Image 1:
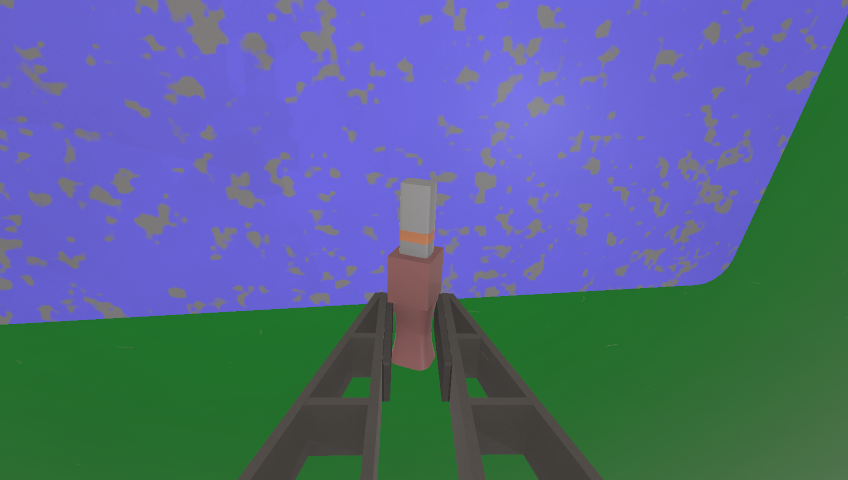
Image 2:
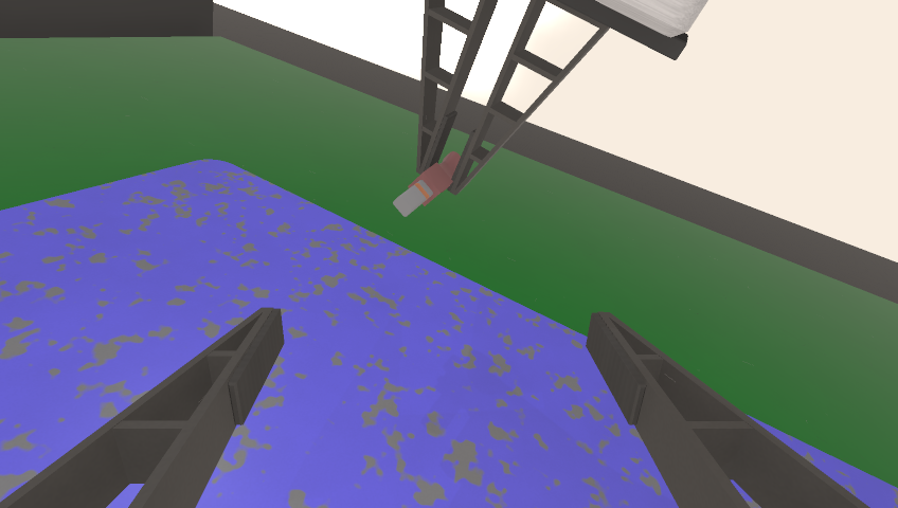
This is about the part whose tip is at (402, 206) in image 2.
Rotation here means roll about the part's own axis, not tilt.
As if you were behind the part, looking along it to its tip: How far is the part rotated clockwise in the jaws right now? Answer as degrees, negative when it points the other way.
-23

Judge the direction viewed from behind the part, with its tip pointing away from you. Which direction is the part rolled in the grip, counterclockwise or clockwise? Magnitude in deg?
23 degrees counterclockwise

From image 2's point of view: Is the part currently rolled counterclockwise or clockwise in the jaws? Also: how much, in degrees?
23 degrees clockwise

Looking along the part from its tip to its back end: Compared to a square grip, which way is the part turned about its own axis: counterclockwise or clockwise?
Clockwise
